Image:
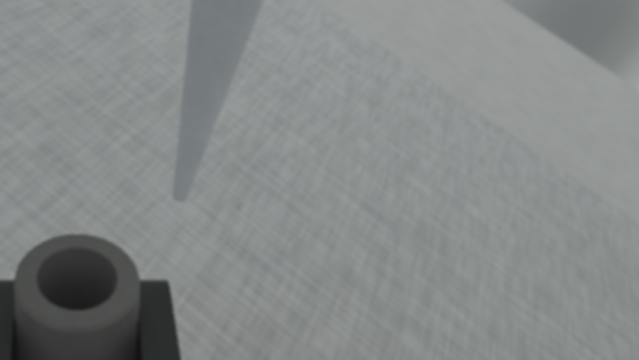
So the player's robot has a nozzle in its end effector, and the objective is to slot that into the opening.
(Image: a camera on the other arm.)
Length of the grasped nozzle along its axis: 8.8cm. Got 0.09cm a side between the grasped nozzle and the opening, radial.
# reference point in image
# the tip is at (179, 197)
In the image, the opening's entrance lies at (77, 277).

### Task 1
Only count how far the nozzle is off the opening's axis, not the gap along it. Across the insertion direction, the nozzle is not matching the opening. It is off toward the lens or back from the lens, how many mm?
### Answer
Toward the lens, 1 mm.
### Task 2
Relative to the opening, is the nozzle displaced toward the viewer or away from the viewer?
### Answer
Toward the viewer
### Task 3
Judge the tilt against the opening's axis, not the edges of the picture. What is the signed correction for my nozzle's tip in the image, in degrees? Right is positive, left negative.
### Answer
8°
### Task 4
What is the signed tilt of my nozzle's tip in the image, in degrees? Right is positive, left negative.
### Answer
-8°
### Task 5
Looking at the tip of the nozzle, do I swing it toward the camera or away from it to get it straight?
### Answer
Away
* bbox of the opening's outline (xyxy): [36, 247, 117, 310]
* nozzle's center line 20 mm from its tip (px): (217, 38)
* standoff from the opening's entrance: 14 mm
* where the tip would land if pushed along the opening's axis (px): (172, 288)
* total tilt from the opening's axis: 11°
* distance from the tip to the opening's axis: 11 mm
